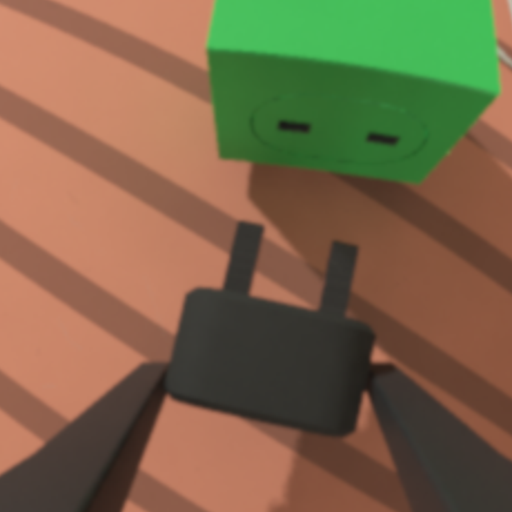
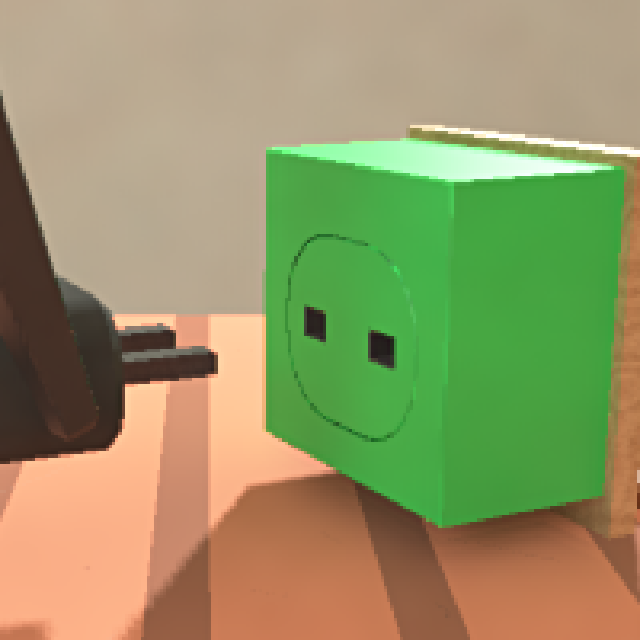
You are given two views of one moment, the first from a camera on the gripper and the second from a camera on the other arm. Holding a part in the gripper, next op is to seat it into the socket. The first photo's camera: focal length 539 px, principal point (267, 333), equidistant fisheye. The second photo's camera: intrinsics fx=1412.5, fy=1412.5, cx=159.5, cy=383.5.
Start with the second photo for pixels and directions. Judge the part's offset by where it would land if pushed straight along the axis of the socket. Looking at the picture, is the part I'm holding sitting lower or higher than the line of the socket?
higher

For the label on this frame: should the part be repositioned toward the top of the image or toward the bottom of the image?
Bottom

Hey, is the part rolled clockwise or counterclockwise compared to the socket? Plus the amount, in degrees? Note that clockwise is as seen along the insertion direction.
Counterclockwise, 2°

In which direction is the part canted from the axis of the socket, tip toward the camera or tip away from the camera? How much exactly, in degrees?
Toward, 7°

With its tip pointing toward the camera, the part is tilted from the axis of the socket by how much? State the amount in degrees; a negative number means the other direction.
7

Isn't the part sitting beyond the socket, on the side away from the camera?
Yes
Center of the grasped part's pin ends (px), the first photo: (298, 233)
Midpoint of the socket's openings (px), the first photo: (338, 132)
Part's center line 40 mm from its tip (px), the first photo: (260, 405)
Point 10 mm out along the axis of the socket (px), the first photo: (336, 169)
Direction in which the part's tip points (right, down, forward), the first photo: [0.22, -0.97, 0.07]
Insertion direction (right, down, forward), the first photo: [0.10, -0.99, 0.08]
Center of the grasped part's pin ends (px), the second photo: (190, 347)
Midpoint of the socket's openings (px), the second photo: (346, 336)
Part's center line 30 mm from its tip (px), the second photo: (21, 366)
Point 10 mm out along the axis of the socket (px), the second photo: (297, 342)
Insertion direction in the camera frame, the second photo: [0.91, -0.12, 0.40]
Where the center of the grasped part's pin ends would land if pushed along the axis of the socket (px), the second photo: (324, 331)
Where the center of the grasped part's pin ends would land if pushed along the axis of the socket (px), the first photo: (307, 129)
